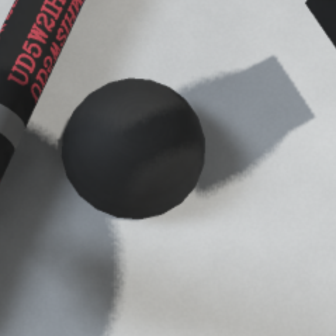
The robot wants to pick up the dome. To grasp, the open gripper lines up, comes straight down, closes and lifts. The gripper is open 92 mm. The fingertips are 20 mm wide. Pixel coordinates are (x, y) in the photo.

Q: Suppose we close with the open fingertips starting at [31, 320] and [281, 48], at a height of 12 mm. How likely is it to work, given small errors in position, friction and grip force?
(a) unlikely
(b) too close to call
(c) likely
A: b
